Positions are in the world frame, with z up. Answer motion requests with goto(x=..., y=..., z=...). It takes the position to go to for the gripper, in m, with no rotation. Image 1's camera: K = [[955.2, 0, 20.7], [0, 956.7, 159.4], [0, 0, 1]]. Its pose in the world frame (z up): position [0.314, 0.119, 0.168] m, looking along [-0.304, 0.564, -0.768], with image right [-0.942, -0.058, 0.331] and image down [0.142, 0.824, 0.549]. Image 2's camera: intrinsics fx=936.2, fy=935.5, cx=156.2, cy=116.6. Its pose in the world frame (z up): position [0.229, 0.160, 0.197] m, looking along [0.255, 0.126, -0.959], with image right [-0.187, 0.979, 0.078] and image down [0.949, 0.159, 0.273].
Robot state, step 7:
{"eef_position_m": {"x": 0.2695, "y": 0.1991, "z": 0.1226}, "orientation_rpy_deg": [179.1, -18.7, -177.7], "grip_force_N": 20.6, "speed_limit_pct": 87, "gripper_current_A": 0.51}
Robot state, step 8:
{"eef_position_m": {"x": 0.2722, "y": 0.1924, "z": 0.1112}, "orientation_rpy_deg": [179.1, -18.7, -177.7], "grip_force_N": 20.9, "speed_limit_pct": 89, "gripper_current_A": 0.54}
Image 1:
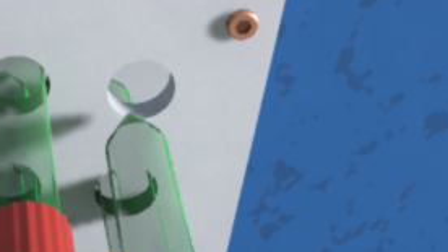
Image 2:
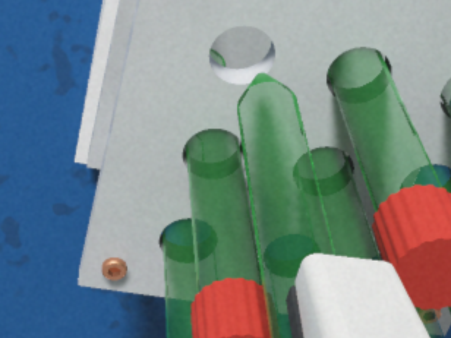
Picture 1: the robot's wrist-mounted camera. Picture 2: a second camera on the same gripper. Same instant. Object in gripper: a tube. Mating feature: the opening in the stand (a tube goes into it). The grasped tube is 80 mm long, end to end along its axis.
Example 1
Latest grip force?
20.9 N
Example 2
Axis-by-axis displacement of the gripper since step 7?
{"x": 0.0027, "y": -0.0067, "z": -0.0114}
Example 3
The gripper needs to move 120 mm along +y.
goto(x=0.2722, y=0.3124, z=0.1112)
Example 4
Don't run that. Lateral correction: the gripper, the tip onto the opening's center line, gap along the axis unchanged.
goto(x=0.2706, y=0.1893, z=0.1117)
